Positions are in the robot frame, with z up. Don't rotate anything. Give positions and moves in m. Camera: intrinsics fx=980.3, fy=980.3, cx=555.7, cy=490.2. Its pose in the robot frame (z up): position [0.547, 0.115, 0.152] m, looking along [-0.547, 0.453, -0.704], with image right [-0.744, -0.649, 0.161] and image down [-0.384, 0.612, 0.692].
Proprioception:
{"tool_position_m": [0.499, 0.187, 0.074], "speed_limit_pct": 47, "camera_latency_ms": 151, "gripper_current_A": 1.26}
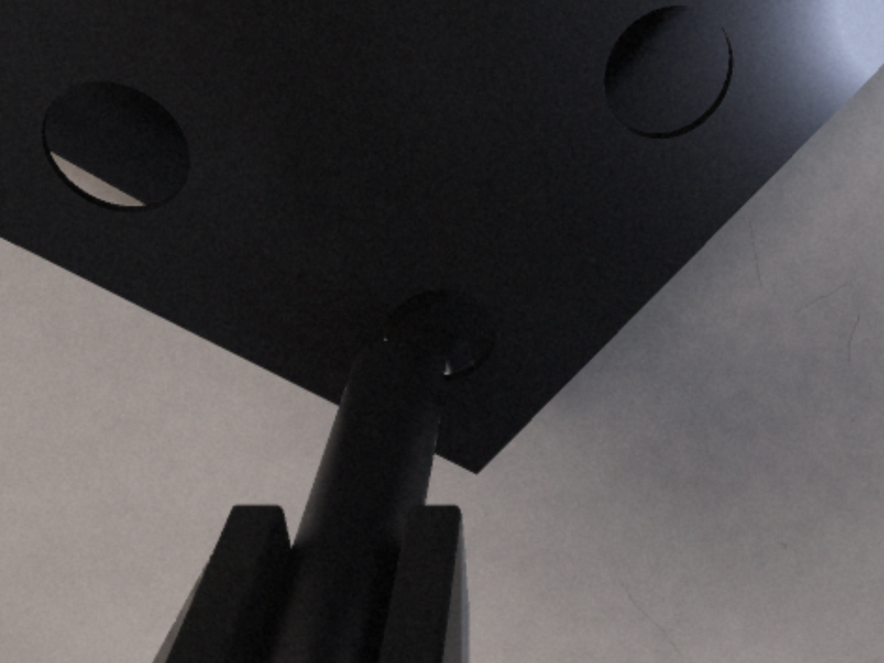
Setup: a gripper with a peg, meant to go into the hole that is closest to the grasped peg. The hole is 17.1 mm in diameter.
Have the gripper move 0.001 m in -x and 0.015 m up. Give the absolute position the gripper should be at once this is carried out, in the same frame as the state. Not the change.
[0.498, 0.187, 0.089]

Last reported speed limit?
47%

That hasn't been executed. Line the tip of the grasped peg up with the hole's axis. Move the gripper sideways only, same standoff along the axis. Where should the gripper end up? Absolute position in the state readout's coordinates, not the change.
[0.495, 0.181, 0.074]
